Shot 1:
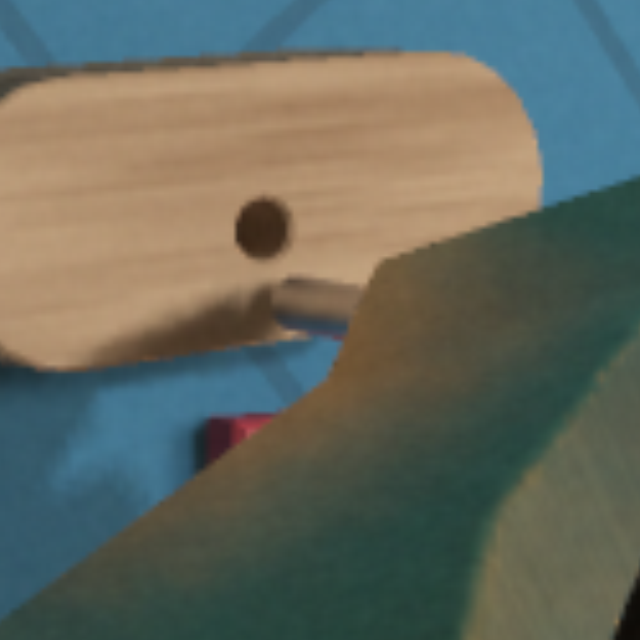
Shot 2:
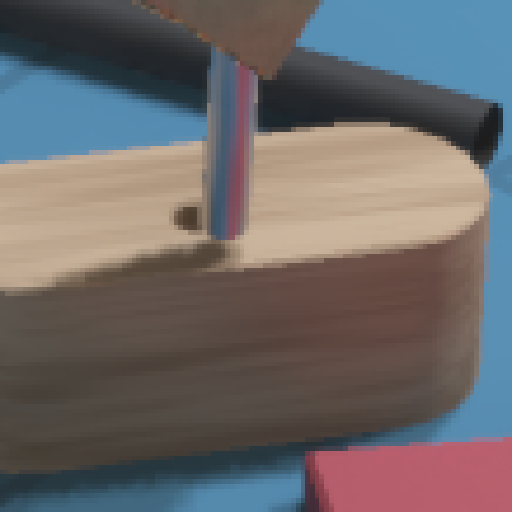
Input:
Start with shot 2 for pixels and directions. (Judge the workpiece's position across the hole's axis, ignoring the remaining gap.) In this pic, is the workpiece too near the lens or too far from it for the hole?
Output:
Too near
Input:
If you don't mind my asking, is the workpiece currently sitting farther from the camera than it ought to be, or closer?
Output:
closer
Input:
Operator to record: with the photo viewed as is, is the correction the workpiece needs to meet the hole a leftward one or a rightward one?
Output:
Leftward
